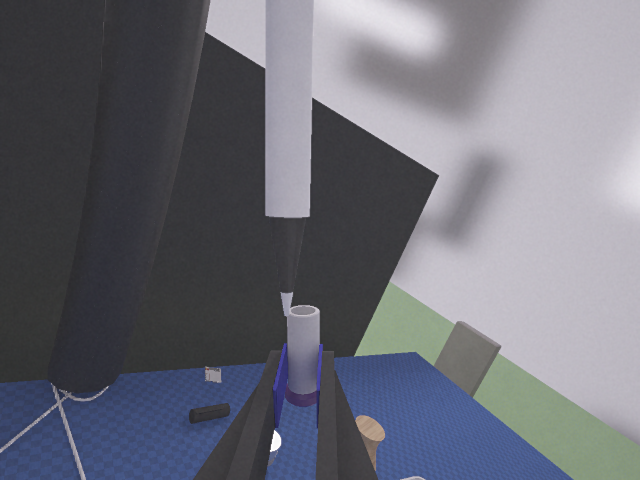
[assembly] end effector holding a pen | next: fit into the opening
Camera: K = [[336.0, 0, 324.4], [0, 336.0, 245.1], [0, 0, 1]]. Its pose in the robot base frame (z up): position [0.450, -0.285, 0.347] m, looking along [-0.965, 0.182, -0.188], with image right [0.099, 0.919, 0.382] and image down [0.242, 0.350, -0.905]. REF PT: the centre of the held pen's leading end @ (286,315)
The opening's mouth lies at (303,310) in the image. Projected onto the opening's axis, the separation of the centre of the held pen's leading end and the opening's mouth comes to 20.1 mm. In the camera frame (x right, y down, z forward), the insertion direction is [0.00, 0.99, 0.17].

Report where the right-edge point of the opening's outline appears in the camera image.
(315,310)
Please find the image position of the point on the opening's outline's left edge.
(290,310)
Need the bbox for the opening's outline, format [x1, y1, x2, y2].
[290, 306, 315, 315]
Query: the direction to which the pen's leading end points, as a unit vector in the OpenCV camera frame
[-0.03, 0.99, 0.16]
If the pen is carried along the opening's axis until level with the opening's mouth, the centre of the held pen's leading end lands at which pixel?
(288,395)
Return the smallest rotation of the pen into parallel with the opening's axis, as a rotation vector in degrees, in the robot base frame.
[1, 0, 0]
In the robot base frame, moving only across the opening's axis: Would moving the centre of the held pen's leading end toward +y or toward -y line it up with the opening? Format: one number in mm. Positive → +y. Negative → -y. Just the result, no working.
+7
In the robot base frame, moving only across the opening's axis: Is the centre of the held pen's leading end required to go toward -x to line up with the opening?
Yes
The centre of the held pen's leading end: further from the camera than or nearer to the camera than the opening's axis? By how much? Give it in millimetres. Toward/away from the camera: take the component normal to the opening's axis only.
Nearer, 57 mm
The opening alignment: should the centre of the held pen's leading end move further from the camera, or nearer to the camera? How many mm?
Further, 57 mm
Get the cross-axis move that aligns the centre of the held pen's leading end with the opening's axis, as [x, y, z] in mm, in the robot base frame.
[-56.5, 7.0, -2.0]
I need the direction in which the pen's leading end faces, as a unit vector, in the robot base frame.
[0.09, 0.35, -0.93]
